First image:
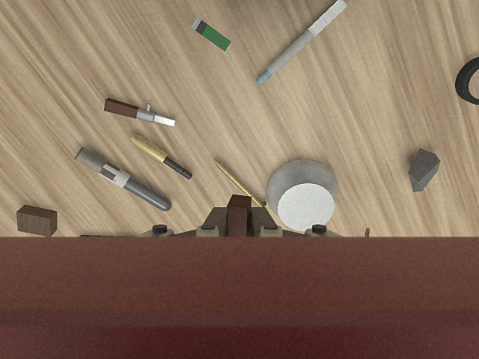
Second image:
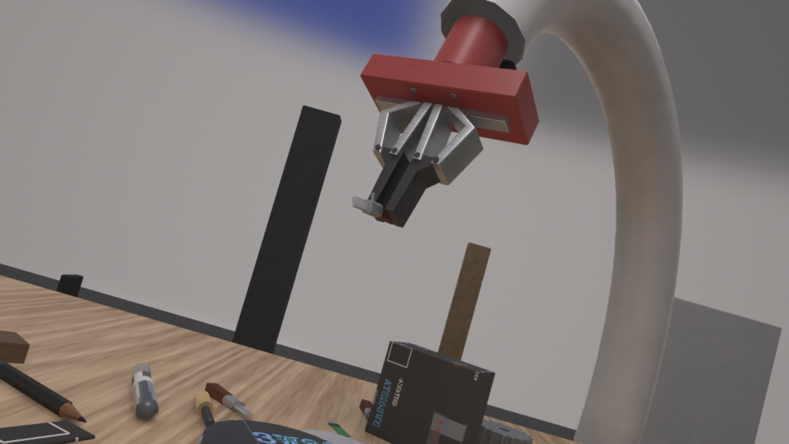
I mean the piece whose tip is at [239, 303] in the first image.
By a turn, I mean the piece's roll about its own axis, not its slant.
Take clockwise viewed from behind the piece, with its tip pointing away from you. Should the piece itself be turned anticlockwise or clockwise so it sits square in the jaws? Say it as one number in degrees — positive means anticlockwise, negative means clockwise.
13
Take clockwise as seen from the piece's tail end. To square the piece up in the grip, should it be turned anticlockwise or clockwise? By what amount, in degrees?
13 degrees anticlockwise
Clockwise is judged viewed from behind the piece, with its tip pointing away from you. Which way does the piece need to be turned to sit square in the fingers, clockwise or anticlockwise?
Anticlockwise
